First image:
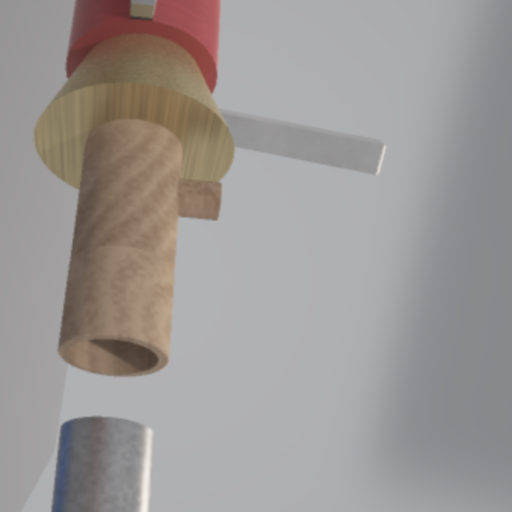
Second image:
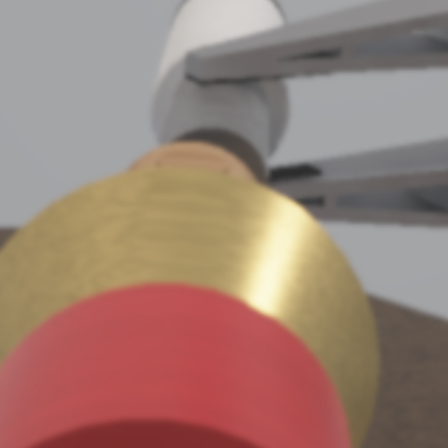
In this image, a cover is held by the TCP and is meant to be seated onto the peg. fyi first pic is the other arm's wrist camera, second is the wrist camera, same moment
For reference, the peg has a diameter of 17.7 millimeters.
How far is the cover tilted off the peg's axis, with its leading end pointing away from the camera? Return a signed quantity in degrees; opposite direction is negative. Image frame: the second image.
1

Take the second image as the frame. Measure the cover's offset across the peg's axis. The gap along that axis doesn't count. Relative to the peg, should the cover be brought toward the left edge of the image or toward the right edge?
It should be brought toward the right edge.

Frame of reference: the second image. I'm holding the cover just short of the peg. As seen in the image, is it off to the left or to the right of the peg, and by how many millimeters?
To the left, 2.6 mm
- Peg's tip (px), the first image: (107, 432)
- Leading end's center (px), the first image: (113, 357)
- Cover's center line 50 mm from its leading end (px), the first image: (133, 152)
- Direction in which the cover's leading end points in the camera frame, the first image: [-0.08, 0.89, -0.45]
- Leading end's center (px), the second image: (187, 218)
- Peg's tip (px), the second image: (210, 183)
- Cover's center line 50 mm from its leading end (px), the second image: (171, 367)
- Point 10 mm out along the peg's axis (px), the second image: (207, 205)
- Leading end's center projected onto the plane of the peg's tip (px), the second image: (193, 181)
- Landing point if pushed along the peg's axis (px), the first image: (106, 436)

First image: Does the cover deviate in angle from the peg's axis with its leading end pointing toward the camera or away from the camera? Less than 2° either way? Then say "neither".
neither
